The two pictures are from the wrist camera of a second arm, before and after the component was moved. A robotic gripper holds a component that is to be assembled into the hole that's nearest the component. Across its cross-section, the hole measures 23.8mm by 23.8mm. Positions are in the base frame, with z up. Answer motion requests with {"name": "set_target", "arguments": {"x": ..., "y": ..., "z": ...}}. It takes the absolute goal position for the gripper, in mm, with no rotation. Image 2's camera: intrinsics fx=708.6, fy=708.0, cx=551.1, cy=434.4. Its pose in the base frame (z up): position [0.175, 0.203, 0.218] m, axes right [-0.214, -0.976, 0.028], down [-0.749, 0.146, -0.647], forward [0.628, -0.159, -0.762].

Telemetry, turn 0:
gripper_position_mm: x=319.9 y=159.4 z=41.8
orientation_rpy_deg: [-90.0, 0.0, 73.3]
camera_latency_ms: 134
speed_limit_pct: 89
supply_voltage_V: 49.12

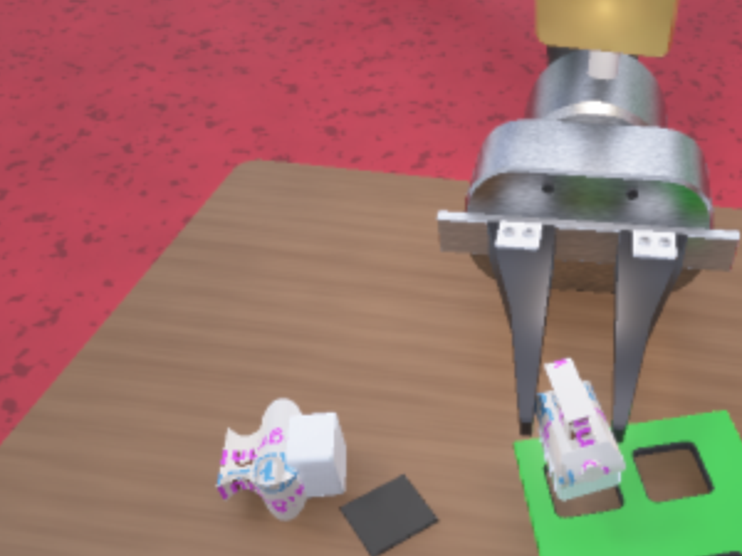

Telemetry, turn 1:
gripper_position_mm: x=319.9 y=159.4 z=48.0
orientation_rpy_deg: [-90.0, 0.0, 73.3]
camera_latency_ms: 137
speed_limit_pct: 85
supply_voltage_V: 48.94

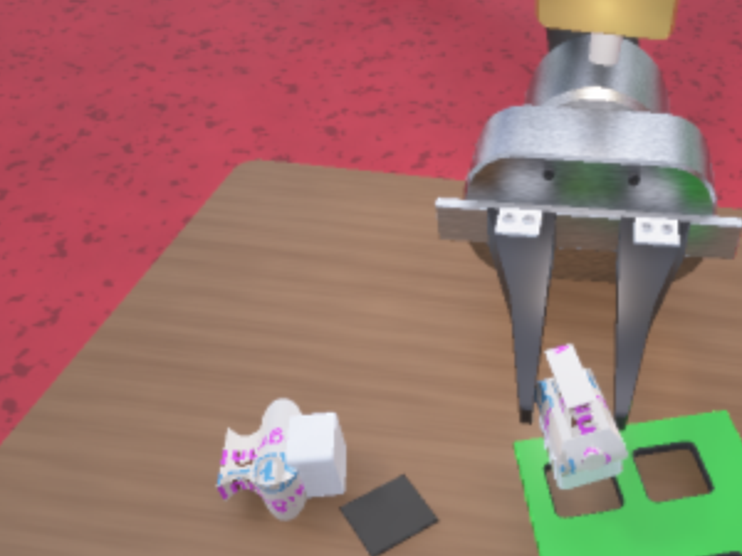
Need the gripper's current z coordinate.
48.0

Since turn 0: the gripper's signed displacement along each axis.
x=0.0 y=0.0 z=6.2
